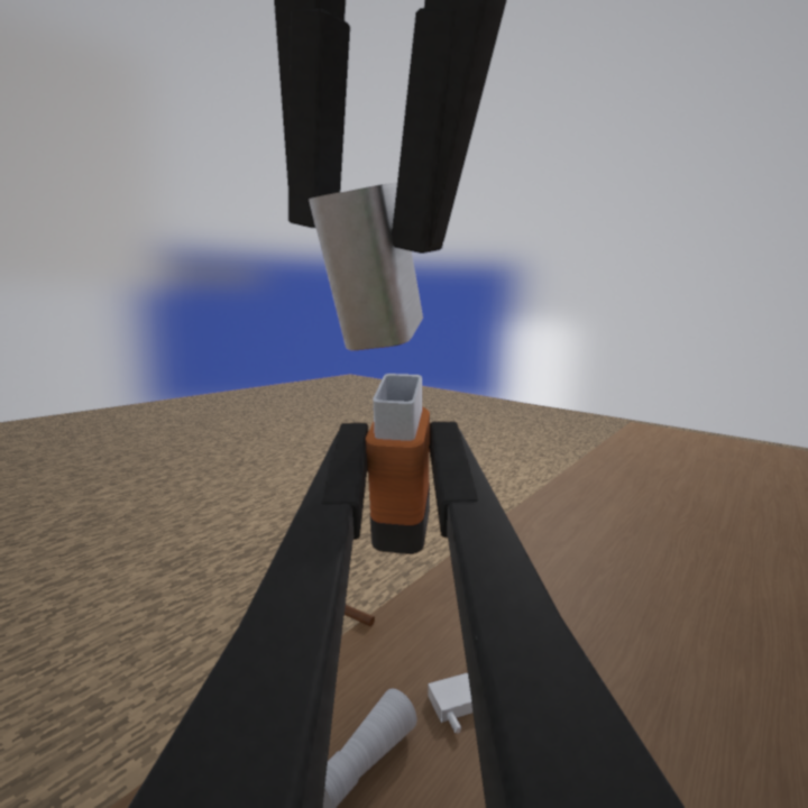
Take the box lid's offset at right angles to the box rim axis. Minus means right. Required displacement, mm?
-2.3 mm
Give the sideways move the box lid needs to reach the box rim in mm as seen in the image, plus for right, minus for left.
+2.3 mm
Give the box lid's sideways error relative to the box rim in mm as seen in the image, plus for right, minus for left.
-2.3 mm
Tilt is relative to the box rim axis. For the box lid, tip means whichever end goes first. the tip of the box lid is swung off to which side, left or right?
right
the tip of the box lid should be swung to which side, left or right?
left
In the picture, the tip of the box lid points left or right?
right
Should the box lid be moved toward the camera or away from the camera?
away from the camera
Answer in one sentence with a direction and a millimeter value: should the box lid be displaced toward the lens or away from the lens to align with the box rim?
It should be displaced 3.8 mm away from the lens.
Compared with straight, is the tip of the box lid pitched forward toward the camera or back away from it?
The tip is pitched forward toward the camera.
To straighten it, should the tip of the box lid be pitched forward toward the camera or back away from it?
The tip should be pitched back away from the camera.
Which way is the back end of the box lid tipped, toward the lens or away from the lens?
Away from the lens
